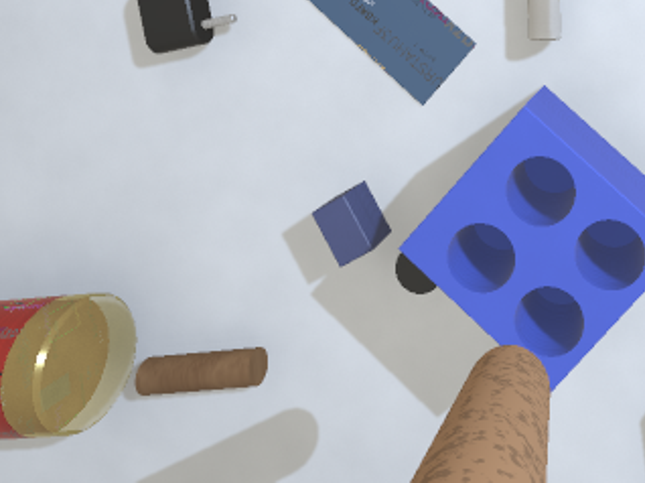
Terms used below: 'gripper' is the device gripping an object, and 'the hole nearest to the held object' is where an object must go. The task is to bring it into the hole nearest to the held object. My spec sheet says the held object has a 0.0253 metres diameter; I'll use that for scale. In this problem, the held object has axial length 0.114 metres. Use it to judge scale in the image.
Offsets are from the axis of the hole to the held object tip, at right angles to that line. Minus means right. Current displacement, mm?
7 mm

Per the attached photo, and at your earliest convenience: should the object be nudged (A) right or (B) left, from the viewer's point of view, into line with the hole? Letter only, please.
A

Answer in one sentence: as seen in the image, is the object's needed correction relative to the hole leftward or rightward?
Its needed correction is rightward.

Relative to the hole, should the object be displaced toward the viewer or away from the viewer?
Away from the viewer

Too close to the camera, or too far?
Too close.

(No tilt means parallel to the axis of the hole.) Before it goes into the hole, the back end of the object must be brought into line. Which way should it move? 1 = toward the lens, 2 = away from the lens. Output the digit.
2
